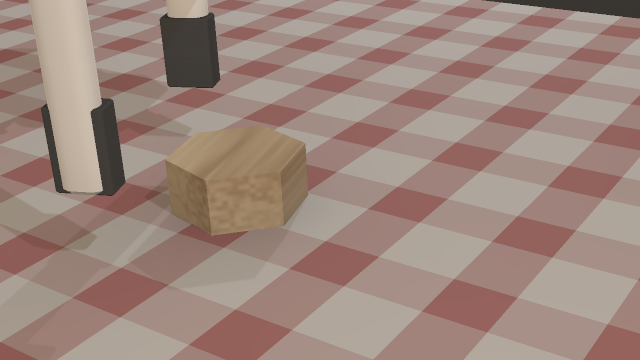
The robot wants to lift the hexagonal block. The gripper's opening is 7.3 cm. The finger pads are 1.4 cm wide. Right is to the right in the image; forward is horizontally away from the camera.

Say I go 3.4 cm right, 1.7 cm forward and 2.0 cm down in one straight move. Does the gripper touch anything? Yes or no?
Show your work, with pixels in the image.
Path of the gripper's tip: (149, 128) to (270, 161)
Height above the table: 2.3 cm to 0.4 cm
After 2.8 cm, a finger hits the hexagonal block at (208, 201).
Answer: Yes
